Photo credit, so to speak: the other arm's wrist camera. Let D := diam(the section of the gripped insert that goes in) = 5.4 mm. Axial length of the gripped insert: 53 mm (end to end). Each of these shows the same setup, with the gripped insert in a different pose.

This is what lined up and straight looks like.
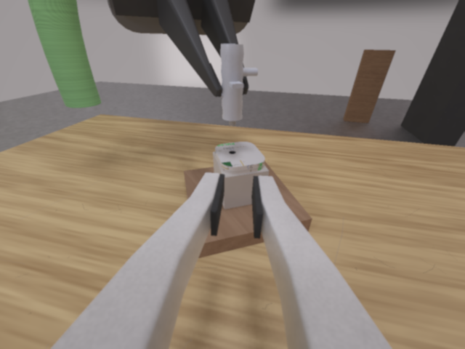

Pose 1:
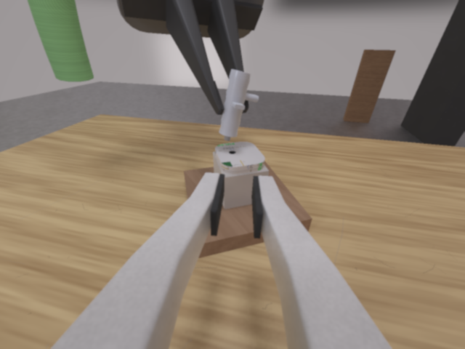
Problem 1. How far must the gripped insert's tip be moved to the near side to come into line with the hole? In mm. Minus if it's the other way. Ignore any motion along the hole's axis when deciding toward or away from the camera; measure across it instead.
+5.8
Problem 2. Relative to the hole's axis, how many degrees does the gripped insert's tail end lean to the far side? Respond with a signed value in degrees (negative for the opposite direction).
+5
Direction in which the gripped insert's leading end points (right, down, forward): [-0.22, 0.87, 0.45]

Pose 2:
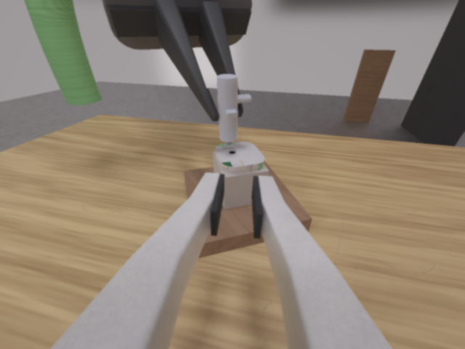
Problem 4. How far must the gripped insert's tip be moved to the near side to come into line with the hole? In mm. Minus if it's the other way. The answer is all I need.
+6.4
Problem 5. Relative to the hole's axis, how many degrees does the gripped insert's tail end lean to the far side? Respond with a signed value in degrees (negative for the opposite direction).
-4
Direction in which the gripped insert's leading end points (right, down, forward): [-0.01, 0.79, 0.61]

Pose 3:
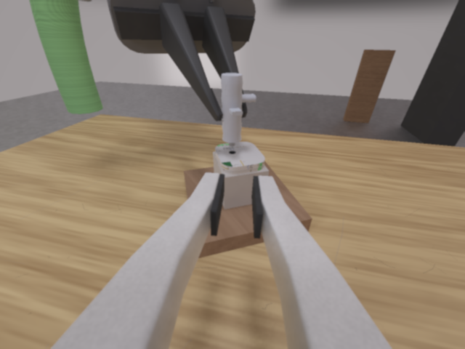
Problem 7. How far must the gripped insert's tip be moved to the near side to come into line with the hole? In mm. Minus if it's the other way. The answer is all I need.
+0.1
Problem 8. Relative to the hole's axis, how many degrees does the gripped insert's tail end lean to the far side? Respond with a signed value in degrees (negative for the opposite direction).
0
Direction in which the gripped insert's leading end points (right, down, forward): [-0.02, 0.83, 0.55]
